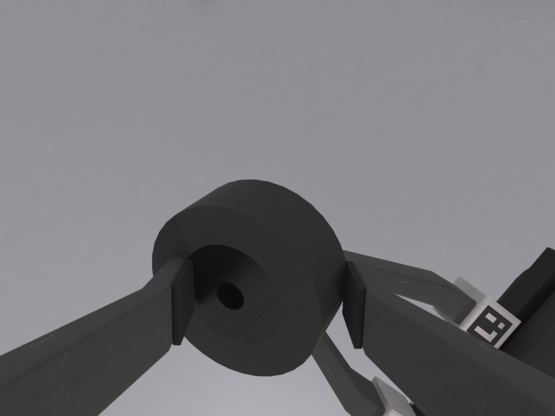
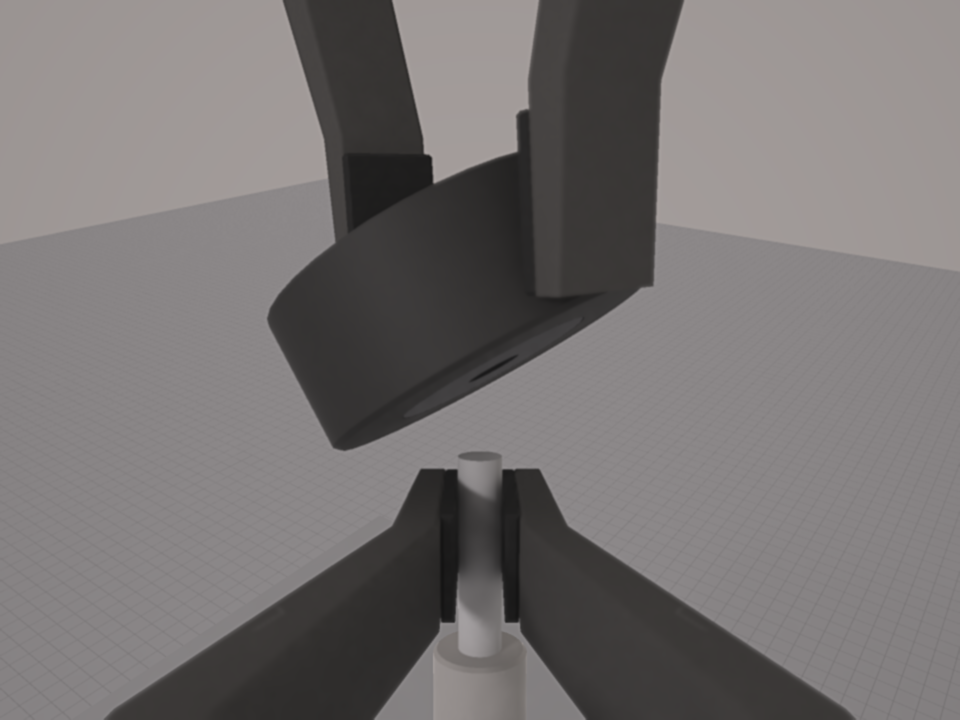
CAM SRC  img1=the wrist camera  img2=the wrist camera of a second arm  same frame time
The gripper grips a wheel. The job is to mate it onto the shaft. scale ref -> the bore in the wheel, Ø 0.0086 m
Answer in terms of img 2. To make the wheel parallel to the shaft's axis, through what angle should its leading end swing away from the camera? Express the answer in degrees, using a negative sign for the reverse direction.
13

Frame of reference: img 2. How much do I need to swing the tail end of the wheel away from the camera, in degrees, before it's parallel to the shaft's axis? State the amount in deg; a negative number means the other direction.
-13

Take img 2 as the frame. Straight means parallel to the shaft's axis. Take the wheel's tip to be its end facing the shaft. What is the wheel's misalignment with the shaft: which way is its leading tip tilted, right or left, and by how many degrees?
Right, 29 degrees

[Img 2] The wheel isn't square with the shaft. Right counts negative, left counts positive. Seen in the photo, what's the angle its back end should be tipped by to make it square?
-29°

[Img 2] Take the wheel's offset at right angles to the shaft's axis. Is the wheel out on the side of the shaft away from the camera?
No

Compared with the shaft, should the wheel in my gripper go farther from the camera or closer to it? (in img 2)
It should go farther from the camera.

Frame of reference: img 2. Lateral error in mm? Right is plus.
2.0 mm
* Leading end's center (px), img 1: (265, 259)
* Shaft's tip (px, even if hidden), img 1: (255, 248)
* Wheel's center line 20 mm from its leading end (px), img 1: (231, 294)
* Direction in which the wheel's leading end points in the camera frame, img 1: [0.44, -0.38, 0.82]
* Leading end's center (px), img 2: (493, 368)
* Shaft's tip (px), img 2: (480, 456)
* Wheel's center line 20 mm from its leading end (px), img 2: (429, 253)
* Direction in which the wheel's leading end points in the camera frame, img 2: [0.48, 0.87, -0.10]
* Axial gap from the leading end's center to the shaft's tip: 14.0 mm
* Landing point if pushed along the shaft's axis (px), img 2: (493, 460)
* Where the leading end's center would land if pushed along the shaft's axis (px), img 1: (266, 249)
